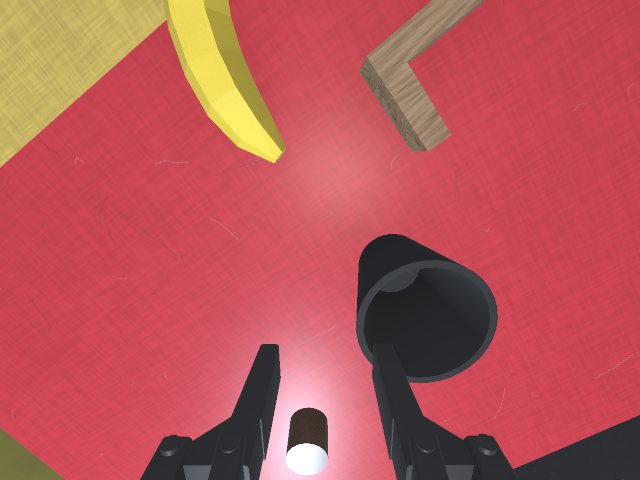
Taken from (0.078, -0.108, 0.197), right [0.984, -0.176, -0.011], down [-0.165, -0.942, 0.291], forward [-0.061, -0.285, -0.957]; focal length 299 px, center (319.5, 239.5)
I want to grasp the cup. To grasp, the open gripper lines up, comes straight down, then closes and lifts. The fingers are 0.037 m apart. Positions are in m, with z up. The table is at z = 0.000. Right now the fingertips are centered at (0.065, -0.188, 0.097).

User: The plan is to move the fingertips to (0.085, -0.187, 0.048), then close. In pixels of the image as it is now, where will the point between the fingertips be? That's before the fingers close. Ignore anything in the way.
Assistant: (360, 295)

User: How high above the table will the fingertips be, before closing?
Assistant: 0.048 m

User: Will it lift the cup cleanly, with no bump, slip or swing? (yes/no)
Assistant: yes
